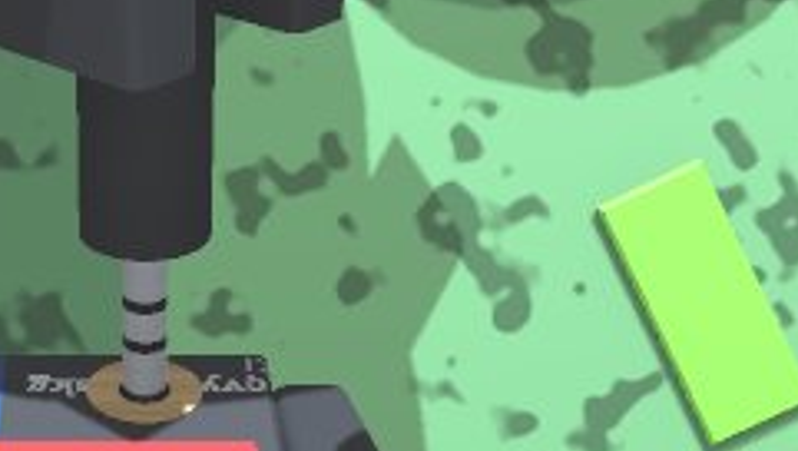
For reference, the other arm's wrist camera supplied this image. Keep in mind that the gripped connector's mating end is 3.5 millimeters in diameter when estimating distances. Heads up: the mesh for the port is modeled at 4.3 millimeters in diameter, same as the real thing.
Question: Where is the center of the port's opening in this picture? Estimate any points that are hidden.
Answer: (144, 389)
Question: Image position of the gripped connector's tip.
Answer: (144, 388)
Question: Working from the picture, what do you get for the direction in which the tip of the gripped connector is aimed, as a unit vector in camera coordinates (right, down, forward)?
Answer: [0.01, 0.93, 0.38]
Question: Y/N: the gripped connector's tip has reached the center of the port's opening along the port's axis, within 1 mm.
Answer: yes
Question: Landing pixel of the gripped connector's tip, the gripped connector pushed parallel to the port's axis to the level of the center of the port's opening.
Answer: (144, 389)
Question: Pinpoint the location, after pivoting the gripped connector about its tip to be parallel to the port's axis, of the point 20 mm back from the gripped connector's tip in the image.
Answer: (146, 160)
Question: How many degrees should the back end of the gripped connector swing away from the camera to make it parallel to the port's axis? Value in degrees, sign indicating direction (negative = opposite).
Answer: 0
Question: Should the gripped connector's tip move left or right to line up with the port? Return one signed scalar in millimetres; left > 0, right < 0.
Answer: 0.0
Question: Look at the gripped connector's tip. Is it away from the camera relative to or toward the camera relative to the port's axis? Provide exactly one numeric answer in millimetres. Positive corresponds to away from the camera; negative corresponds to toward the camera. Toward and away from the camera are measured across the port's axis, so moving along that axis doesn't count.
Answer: 0.0
